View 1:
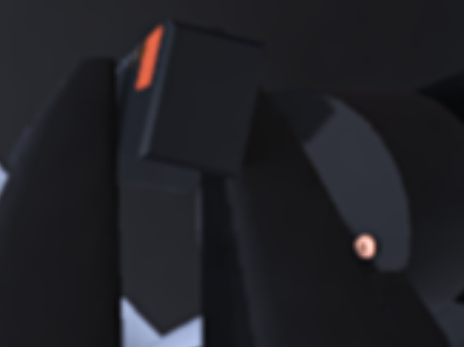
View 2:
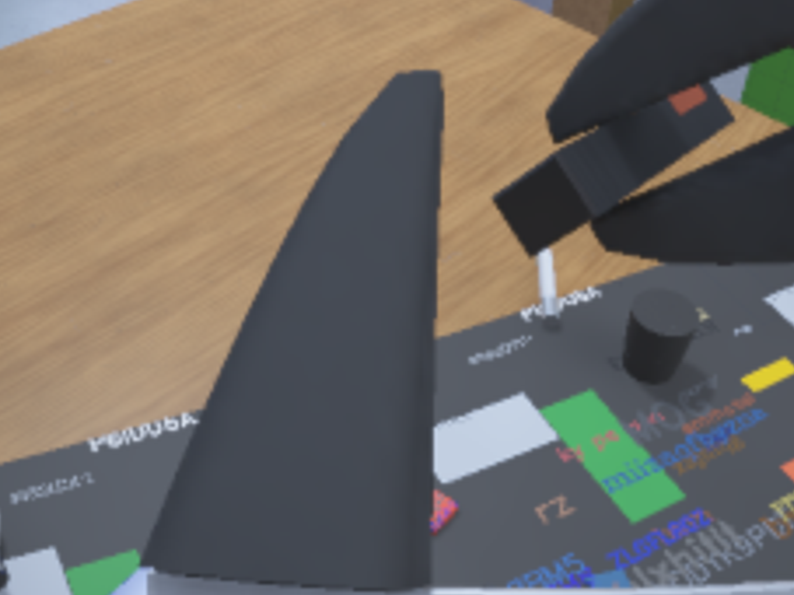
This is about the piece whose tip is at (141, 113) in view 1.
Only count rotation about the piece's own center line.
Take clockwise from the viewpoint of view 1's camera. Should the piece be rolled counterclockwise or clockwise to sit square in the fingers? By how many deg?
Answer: 12° counterclockwise
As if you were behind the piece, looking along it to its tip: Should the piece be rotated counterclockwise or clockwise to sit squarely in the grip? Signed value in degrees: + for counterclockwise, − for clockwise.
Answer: 12
